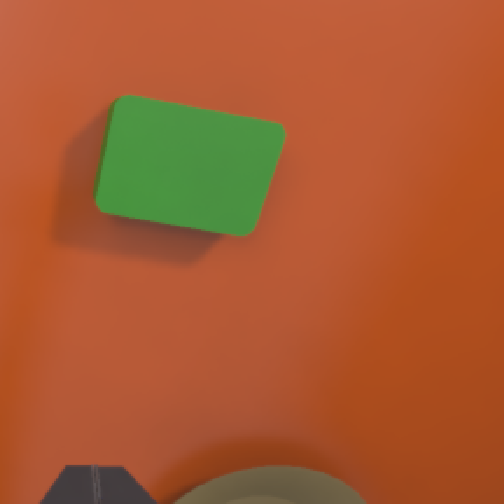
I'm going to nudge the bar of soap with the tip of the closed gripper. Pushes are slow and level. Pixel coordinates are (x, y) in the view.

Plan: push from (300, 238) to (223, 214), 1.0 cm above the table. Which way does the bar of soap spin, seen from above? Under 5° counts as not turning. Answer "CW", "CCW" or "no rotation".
CW

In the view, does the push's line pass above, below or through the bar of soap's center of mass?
Below it

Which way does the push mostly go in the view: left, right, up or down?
left
